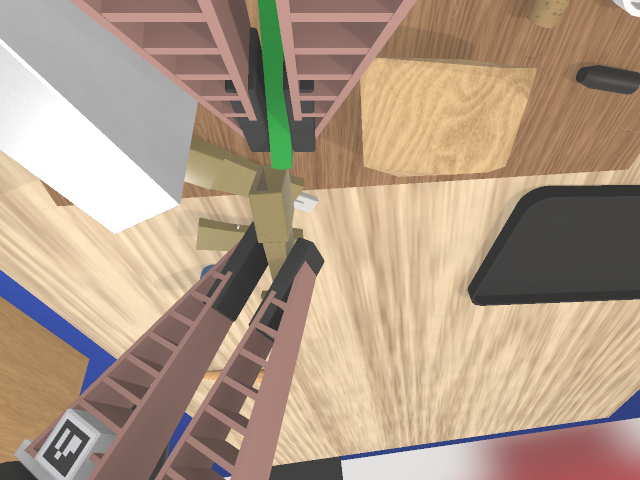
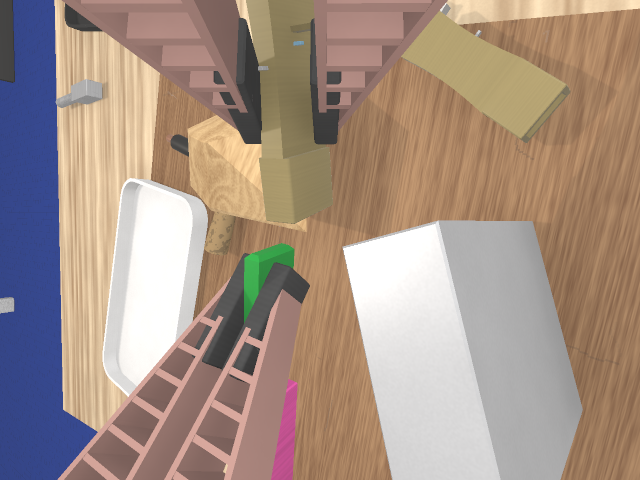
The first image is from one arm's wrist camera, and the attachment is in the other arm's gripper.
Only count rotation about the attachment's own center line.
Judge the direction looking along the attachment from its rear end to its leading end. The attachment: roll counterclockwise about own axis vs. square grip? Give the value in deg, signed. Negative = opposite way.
-31
